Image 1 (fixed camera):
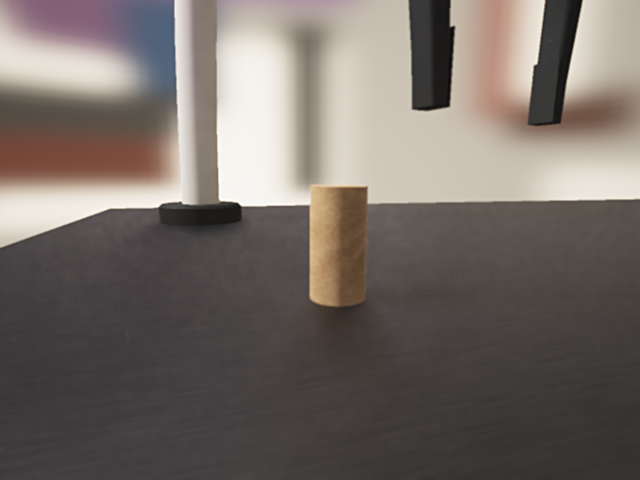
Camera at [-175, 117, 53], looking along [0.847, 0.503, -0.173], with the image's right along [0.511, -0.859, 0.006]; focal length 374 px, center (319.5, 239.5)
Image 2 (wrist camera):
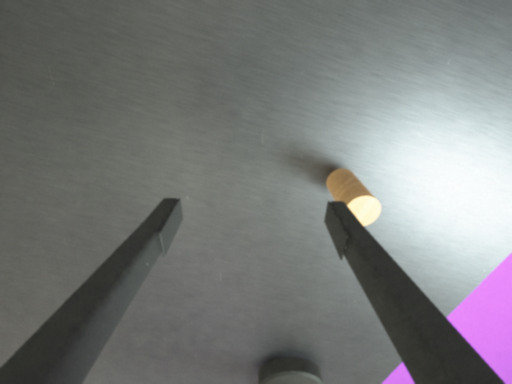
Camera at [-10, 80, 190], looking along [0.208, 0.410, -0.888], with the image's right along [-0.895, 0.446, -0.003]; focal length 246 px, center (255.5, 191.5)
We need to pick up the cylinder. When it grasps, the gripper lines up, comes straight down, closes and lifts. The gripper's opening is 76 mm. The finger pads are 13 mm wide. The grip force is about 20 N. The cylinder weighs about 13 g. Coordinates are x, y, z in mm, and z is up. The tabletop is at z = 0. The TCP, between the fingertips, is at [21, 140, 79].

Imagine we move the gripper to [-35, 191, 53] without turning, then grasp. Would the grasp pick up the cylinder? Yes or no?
No

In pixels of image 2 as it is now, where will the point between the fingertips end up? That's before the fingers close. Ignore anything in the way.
[365, 215]

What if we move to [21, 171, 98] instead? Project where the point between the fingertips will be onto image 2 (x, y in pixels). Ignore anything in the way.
[280, 274]

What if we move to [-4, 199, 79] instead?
[335, 268]

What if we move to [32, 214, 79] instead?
[290, 301]

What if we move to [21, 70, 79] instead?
[177, 79]
